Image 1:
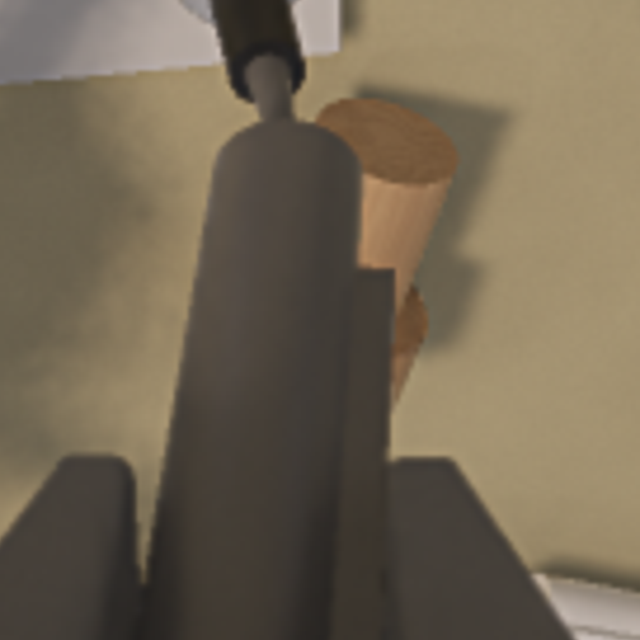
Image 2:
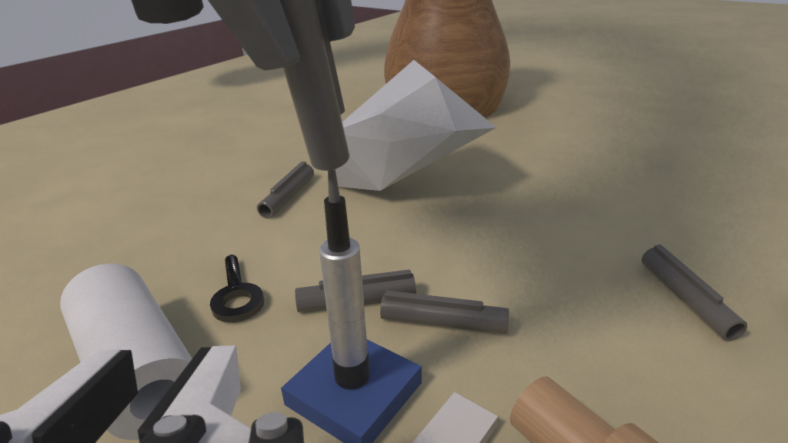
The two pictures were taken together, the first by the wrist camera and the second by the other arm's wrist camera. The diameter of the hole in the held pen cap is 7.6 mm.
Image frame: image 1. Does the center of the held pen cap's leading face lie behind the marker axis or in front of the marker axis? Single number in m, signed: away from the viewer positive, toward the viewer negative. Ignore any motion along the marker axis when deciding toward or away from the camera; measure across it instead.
0.000
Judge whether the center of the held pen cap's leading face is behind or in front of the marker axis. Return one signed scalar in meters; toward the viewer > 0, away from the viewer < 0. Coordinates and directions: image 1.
0.000
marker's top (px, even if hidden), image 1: (287, 153)
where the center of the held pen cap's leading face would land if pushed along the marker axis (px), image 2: (331, 167)
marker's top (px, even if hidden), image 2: (331, 166)
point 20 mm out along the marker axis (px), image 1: (337, 353)
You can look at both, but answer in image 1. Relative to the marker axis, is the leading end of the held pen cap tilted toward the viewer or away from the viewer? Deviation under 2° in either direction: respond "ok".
ok
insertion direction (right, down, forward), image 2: [0.03, 0.85, 0.52]
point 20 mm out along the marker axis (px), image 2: (323, 90)
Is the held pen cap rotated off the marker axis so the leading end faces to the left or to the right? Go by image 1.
right
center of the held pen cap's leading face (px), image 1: (288, 175)
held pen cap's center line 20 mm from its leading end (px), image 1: (263, 396)
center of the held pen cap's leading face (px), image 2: (330, 159)
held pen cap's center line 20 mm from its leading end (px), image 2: (312, 89)
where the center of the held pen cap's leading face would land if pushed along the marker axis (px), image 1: (284, 156)
